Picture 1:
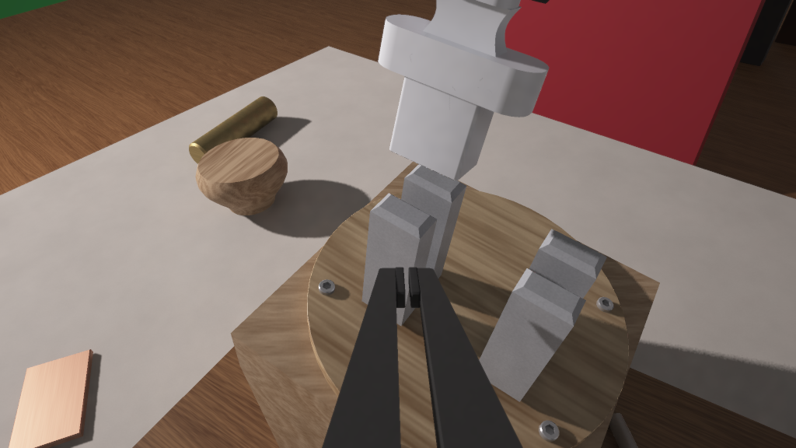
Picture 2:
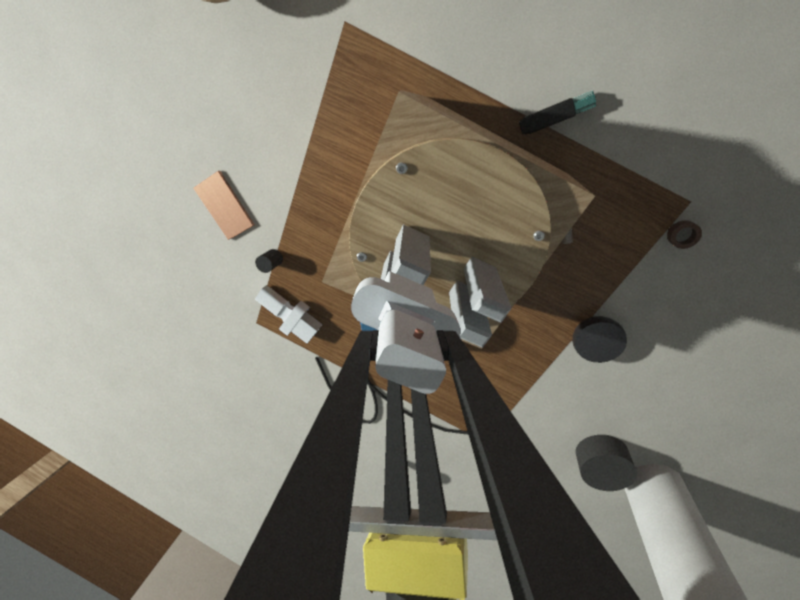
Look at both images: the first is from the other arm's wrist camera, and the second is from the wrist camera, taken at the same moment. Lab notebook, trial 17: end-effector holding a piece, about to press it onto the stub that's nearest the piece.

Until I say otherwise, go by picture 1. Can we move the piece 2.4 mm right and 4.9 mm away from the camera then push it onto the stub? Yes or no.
No. Tilt the piece's tail end 3 degrees left and 13 degrees toward the camera, pivoting on its leading end. Then make that move, and slide it straight on.
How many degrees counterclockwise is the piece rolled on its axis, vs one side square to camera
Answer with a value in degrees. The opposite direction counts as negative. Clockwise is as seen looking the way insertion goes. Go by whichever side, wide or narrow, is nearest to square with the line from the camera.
-20
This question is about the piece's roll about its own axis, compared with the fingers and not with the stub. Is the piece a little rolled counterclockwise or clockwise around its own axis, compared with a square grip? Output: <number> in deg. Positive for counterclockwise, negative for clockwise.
-24
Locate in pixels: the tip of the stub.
(436, 177)
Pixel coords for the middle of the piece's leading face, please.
(433, 157)
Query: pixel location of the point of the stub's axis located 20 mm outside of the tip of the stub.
(447, 130)
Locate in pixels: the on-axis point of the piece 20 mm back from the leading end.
(449, 97)
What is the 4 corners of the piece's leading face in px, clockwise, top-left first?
(387, 150), (412, 135), (477, 164), (456, 182)
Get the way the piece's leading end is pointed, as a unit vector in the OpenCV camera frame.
[-0.19, 0.79, 0.58]
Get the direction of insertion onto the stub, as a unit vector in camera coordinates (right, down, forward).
[-0.10, 0.66, 0.74]
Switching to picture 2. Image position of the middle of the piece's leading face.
(404, 294)
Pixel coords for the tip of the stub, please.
(410, 275)
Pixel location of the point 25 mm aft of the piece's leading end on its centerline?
(406, 310)
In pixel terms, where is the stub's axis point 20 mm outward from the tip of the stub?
(409, 293)
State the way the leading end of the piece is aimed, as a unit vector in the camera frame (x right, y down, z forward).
[-0.01, -0.31, 0.95]
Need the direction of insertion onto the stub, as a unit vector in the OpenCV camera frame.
[0.05, -0.51, 0.86]
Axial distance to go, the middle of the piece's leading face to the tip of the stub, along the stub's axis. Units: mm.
12.3 mm
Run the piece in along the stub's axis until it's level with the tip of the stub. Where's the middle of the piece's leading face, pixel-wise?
(405, 282)
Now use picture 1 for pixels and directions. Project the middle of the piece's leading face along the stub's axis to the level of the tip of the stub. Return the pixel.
(427, 185)
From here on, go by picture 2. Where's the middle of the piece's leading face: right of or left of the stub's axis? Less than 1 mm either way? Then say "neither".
Left
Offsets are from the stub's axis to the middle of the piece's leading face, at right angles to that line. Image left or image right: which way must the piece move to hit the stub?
Image right
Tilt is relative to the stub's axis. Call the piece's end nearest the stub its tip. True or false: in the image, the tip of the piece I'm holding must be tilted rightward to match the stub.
True
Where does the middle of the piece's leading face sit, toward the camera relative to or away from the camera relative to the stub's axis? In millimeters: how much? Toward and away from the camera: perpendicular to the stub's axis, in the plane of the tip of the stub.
4.9 mm away
